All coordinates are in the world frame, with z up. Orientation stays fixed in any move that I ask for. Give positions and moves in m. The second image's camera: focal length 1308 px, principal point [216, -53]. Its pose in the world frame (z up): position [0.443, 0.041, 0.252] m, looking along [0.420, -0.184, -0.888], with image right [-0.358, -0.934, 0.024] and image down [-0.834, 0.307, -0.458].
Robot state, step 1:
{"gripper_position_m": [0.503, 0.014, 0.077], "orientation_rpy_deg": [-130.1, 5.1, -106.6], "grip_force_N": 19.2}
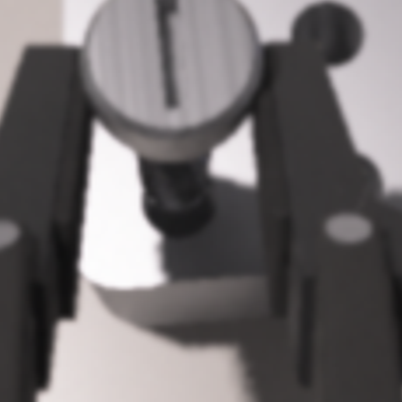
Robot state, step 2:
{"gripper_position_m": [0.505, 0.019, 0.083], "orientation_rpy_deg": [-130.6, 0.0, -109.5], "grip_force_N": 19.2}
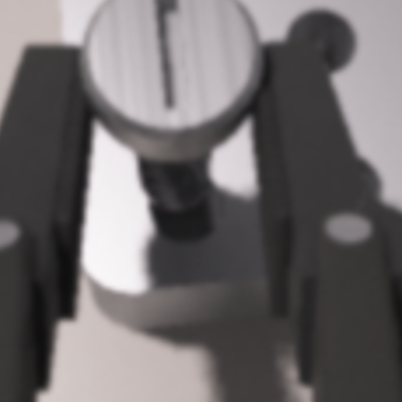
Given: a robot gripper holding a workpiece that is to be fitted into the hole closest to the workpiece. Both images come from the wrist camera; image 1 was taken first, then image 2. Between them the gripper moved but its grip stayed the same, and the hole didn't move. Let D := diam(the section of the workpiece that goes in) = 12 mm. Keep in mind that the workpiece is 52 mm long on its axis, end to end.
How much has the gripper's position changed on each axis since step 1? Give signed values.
[0.002, 0.005, 0.006]
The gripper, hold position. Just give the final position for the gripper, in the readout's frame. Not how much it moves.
[0.505, 0.019, 0.083]
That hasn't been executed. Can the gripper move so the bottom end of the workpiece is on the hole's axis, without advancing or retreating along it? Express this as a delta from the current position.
[-0.001, -0.002, 0.000]
